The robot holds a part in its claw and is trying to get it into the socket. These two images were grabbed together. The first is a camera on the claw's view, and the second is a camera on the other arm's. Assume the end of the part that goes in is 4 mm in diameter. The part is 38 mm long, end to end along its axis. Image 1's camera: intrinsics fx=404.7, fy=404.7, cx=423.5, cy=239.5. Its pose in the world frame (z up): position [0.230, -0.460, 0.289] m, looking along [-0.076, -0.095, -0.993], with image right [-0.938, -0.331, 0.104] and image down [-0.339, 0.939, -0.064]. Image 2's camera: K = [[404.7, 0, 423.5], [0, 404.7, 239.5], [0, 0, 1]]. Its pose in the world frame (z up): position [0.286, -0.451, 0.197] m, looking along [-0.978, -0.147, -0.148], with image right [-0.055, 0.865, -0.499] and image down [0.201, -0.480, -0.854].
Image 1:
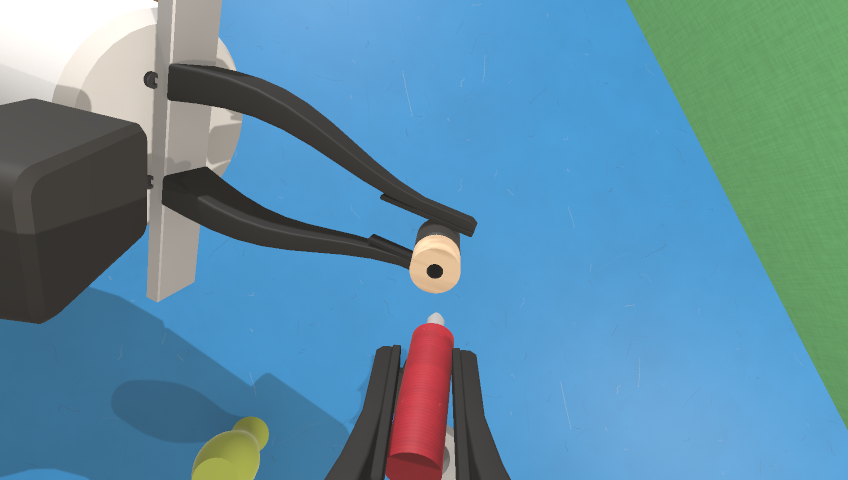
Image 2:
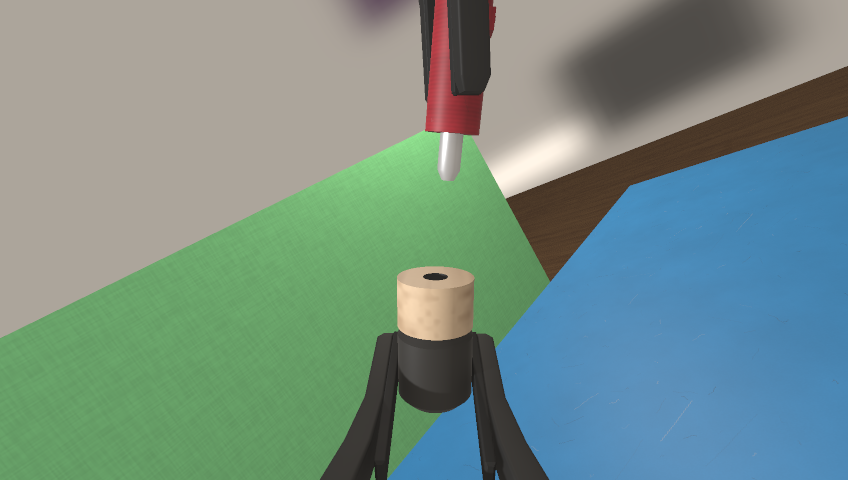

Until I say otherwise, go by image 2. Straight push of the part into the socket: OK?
No. Tilt the part's back end 5 degrees to the left, pivoting on its tip. Shift the part 0.2 cm to the left and 0.2 cm nearer to the camera. Then guide it straight in.
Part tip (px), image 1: [436, 316]
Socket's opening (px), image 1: [434, 271]
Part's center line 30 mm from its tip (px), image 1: [419, 426]
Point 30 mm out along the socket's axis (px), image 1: [427, 342]
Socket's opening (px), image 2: [435, 276]
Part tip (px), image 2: [447, 180]
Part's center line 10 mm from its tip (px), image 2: [453, 121]
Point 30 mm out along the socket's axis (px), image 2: [436, 102]
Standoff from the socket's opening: 1.7 cm
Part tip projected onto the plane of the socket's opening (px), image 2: [446, 273]
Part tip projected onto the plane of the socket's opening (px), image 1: [439, 279]

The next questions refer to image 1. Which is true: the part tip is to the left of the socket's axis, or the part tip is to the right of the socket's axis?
Right

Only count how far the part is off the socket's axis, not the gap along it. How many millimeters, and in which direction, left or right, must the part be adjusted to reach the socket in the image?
2 mm, left
